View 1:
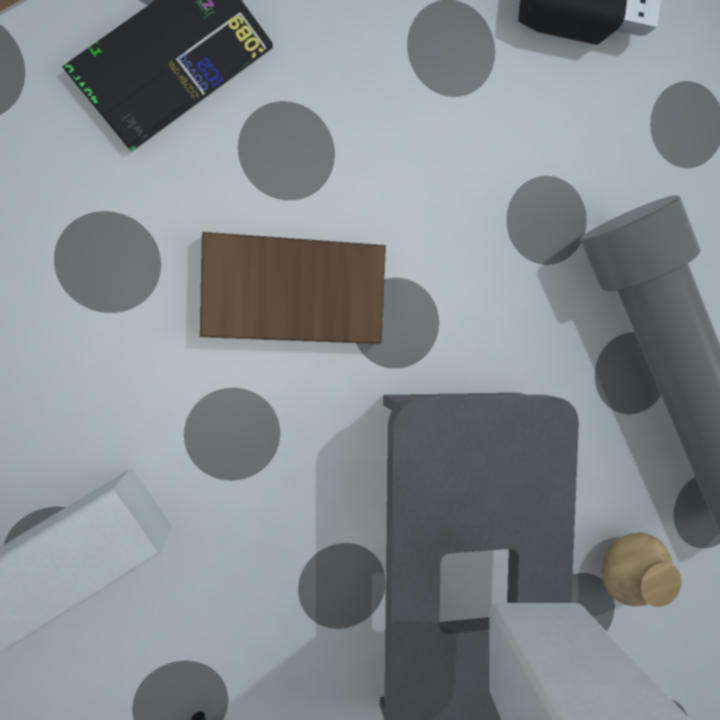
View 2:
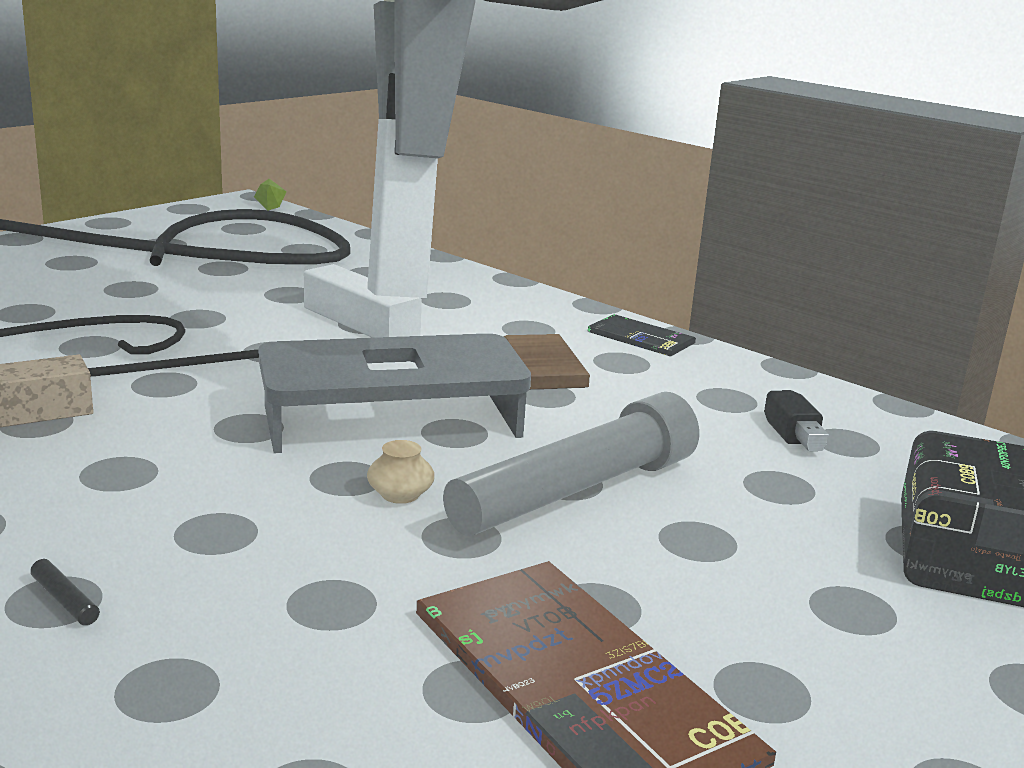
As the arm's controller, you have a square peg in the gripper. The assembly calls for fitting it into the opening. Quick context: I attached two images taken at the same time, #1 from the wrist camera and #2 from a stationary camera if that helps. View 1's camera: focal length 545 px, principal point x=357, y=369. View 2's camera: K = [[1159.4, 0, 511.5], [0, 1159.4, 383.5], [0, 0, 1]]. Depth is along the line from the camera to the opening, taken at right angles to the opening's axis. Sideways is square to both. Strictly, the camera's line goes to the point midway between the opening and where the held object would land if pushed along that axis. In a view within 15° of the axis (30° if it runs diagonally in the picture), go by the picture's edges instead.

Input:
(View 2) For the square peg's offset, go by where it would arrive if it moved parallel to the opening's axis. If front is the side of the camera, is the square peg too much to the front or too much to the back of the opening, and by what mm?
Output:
Too much to the front, 1 mm.

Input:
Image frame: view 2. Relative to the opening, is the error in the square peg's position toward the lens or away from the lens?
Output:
Toward the lens

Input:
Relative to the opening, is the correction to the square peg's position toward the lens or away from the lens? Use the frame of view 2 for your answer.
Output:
Away from the lens

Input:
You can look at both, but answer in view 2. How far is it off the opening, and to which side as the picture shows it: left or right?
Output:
1 mm to the right

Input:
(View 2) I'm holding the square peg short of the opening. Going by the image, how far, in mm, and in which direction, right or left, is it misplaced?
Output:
1 mm, right

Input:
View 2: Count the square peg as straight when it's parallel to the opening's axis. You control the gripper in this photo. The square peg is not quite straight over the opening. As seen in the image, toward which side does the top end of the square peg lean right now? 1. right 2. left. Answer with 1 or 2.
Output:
1

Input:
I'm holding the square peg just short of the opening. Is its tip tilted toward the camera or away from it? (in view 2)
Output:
Toward the camera.

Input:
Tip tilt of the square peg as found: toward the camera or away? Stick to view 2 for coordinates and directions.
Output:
As found, the tip is tilted 11° toward the camera.
